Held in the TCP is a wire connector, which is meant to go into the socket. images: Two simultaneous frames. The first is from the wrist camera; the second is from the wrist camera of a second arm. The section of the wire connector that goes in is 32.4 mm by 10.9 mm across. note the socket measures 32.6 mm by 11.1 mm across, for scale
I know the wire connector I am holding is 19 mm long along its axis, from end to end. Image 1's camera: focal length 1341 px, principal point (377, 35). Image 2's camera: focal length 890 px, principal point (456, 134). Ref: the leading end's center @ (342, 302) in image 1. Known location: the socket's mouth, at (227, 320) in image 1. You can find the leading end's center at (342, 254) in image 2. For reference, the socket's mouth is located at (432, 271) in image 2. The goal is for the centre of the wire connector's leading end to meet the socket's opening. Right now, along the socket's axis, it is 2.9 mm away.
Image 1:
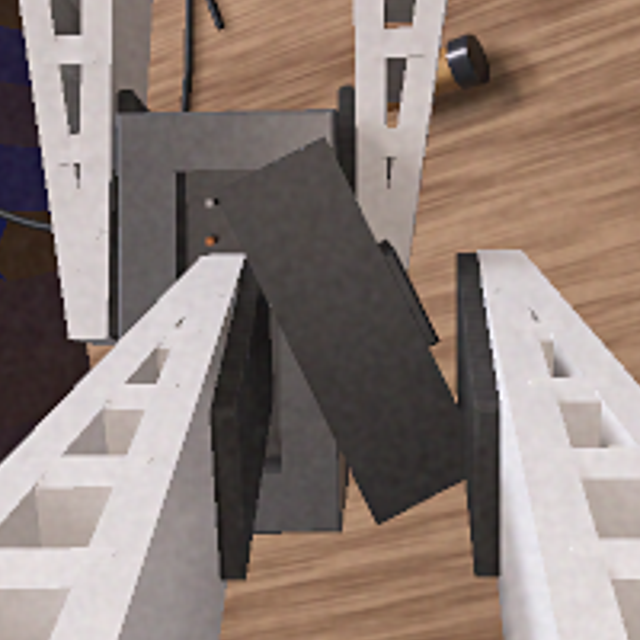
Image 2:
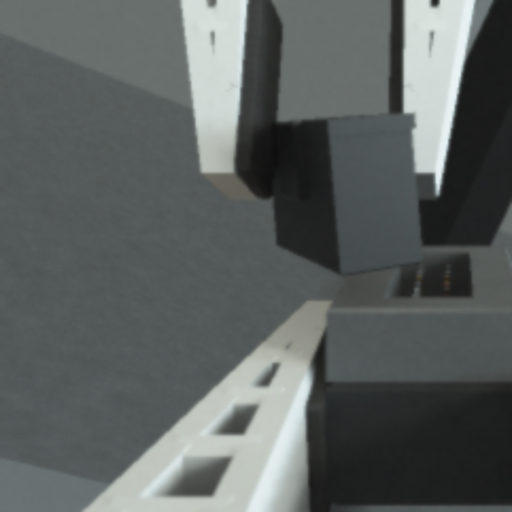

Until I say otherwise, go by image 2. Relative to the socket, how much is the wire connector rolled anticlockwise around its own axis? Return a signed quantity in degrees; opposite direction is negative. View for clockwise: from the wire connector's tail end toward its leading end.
25
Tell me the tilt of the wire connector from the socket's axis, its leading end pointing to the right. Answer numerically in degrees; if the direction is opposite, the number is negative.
5
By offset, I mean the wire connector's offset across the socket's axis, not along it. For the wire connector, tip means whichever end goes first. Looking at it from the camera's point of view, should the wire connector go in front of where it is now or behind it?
behind
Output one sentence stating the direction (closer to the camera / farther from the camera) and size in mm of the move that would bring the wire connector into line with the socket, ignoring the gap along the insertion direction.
Move it 1.1 mm farther from the camera.
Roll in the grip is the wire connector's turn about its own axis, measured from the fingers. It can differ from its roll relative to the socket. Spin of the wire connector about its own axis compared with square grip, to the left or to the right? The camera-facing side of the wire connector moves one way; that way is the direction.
right
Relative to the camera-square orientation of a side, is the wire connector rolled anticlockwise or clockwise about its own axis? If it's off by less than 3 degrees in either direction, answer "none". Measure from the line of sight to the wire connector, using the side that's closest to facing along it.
anticlockwise
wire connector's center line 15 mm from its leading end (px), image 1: (348, 323)
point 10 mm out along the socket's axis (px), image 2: (432, 202)
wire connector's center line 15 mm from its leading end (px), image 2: (333, 148)
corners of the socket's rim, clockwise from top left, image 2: (400, 252), (469, 252), (473, 297), (384, 297)
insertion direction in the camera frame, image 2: [0.00, 1.00, 0.04]
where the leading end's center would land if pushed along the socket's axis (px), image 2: (342, 274)
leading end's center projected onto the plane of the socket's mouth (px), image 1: (343, 299)
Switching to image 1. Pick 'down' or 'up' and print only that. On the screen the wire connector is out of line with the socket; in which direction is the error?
up
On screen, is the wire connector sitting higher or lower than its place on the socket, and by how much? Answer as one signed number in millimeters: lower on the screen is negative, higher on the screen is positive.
+2.3 mm
